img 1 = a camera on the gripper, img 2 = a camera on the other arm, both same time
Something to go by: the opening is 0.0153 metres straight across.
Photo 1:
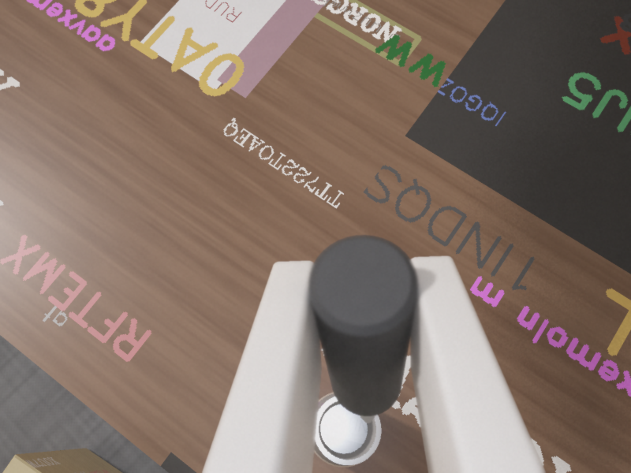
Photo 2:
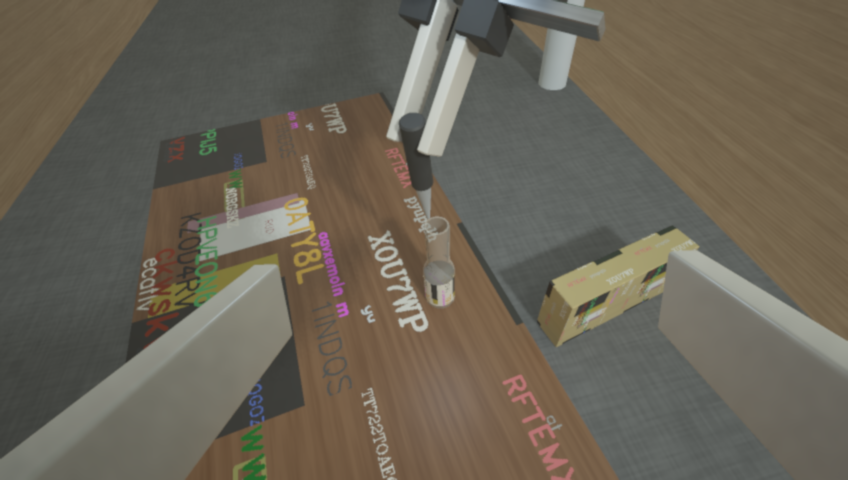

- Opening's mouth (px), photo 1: [347, 429]
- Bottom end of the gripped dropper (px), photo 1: [367, 418]
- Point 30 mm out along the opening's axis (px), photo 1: [351, 429]
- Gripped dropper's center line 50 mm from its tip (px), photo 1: [365, 363]
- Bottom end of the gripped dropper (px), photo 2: [428, 217]
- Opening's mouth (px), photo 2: [436, 225]
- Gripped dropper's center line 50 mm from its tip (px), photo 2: [420, 169]
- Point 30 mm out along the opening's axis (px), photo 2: [435, 193]
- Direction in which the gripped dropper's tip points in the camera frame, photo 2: [0.08, 0.51, 0.86]
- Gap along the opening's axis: 7 mm
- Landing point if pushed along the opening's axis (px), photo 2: [428, 225]
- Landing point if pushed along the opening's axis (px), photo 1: [366, 419]
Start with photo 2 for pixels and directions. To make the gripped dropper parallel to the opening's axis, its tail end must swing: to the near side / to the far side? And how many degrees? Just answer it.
Far side, 10°
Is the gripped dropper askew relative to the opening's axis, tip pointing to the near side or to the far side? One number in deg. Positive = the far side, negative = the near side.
10
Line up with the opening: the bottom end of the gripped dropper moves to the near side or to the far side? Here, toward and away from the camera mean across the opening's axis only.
Near side
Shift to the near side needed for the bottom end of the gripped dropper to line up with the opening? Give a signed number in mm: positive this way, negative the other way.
1
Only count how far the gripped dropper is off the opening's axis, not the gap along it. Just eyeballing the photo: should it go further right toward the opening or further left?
It should go further right.
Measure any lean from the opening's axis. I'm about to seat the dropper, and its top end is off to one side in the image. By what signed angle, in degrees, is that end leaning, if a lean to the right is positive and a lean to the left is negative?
-3°
